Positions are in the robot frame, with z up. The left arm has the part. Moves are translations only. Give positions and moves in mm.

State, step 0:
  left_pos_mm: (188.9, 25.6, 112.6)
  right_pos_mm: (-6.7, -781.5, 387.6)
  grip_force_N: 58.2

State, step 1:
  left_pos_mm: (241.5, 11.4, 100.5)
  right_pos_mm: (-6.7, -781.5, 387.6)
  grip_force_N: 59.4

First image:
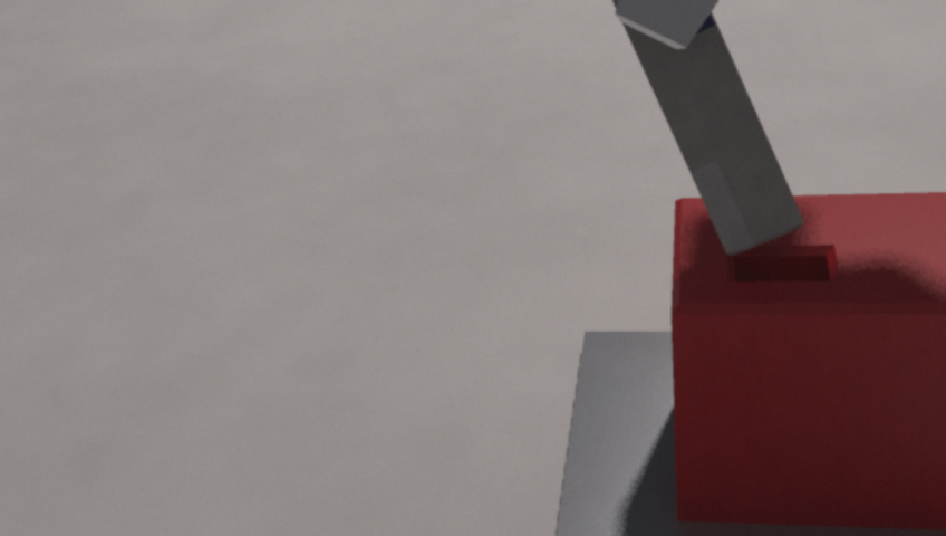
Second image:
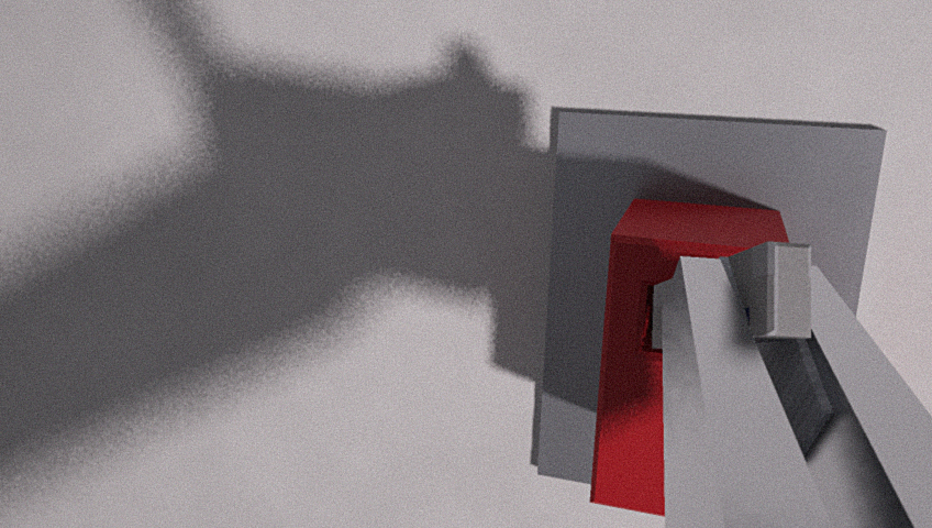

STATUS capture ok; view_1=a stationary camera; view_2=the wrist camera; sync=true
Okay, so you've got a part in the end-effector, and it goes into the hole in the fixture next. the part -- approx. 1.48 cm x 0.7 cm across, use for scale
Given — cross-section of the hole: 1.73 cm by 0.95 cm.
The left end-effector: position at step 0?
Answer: (188.9, 25.6, 112.6)
